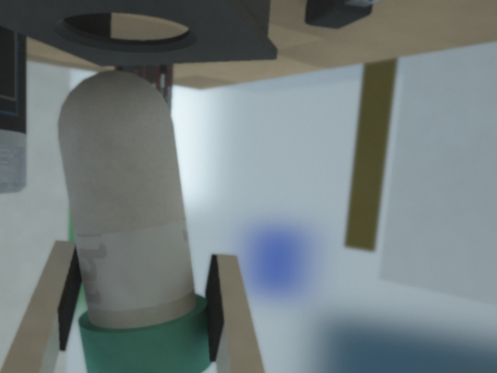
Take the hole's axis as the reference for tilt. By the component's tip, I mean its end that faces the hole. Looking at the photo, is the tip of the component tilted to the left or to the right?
To the left.
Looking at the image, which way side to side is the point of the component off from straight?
Left
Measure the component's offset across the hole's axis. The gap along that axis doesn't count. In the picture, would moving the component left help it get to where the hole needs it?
No
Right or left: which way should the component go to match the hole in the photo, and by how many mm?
Right, 4.2 mm
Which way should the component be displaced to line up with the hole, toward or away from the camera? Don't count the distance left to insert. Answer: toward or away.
toward
